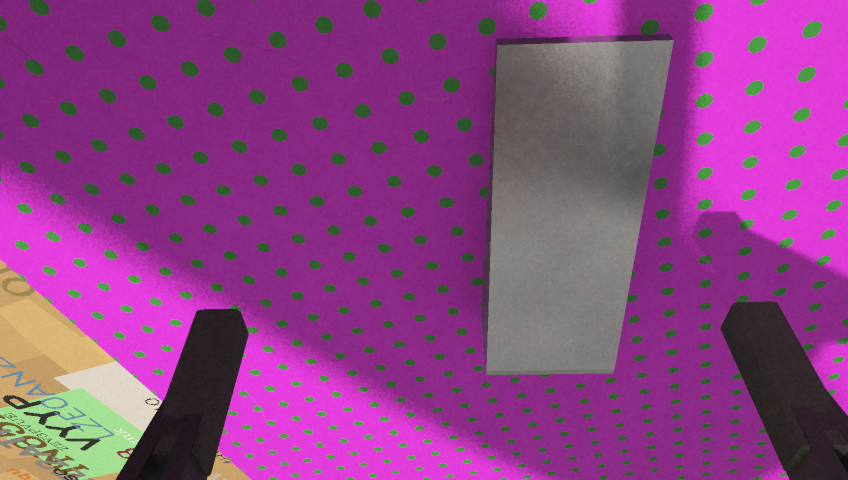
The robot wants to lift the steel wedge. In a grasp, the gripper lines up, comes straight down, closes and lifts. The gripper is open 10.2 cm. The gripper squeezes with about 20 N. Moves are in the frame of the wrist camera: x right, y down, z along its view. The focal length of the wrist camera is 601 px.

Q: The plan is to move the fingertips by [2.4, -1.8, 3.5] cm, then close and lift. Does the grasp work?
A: Yes.

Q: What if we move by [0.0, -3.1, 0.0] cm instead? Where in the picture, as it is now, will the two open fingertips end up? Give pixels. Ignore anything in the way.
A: [245, 179] and [724, 170]
